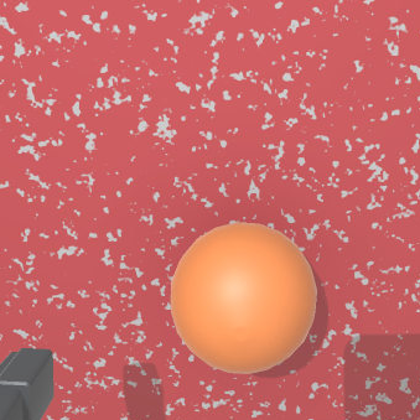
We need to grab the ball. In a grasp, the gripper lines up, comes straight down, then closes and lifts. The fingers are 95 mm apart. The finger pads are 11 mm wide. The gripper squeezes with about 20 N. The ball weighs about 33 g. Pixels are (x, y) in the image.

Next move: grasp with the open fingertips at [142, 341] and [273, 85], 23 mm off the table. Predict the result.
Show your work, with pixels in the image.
Way in: clear.
The fingers overlap it by 16 mm from their tips.
They only catch its edge, so the first finger pushes it aside.
Answer: A finger catches its edge, and pushes it aside.
